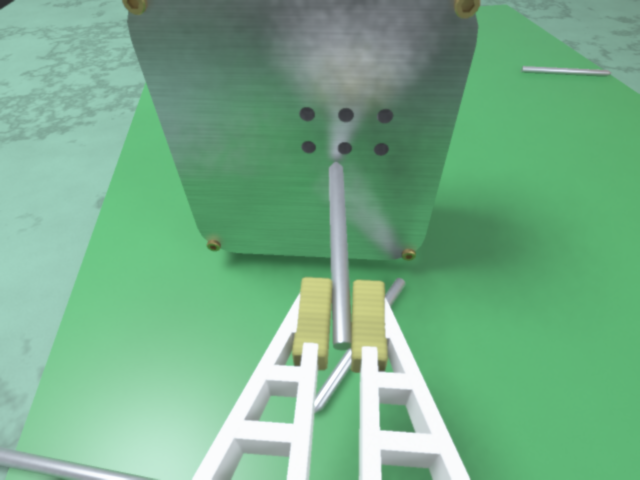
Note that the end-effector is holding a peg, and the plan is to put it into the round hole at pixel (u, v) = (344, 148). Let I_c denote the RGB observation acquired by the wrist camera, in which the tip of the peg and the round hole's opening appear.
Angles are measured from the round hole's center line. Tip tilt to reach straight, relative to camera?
3° away from the camera.

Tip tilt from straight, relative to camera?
3° toward the camera.

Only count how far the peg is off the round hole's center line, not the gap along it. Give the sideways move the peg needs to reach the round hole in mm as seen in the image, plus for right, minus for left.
+3 mm

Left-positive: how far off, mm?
3 mm

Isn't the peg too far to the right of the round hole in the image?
No

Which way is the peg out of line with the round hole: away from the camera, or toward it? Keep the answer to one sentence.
It is out of line away from the camera.

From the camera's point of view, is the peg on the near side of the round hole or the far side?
The far side.

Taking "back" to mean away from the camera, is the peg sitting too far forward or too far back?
too far back

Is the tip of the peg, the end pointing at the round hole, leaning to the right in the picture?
No
